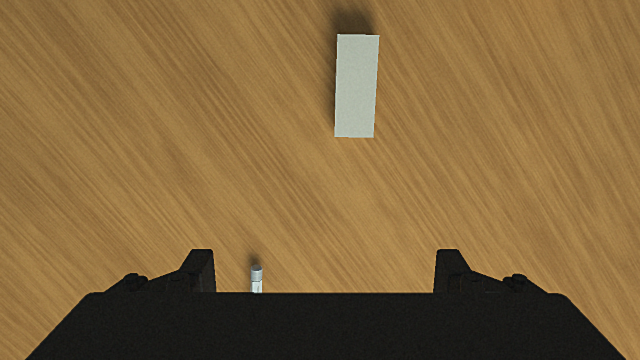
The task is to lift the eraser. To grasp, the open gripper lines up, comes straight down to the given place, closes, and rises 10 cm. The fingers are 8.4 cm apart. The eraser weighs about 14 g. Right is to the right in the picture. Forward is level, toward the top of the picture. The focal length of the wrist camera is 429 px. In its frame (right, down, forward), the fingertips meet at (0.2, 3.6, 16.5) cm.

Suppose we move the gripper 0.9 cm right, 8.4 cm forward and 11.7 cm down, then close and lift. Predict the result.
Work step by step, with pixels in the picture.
Open fingertips: (269, 43) and (413, 43)
Their height above the table: 0.6 cm
Way in: clear.
The fingers overlap it by 0.7 cm from their tips.
Width at the pads: 2.4 cm
Once gripped, the pads press on it head-on.
Weight: about 14 g
Center of mass: (355, 86), 2.4 cm horizontally from the middle of where it's gripped
The pads can hold that.
Answer: It's held firmly, and lifts cleanly.
